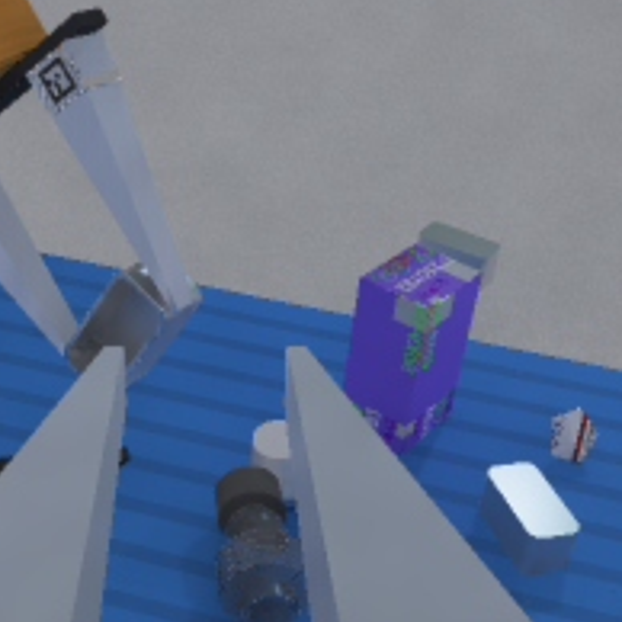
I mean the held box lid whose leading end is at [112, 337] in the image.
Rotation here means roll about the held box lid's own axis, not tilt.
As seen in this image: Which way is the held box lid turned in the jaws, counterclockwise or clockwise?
counterclockwise
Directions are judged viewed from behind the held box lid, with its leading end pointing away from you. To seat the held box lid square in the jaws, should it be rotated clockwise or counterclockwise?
counterclockwise
